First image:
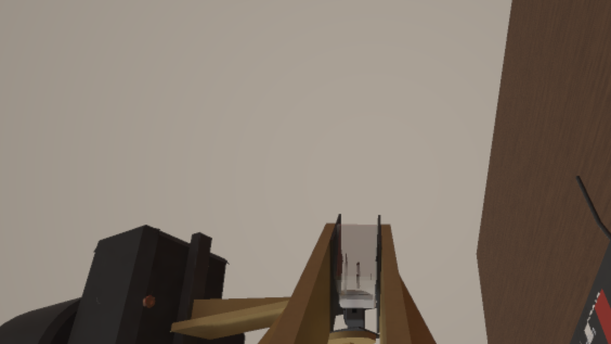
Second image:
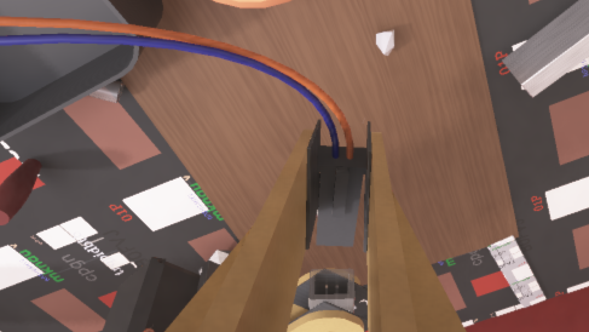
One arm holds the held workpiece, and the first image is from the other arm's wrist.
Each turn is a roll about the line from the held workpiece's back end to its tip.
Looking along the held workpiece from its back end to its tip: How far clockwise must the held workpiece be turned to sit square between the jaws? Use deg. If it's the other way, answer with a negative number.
3.3
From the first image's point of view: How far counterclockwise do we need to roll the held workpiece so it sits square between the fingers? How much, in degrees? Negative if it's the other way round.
3.3
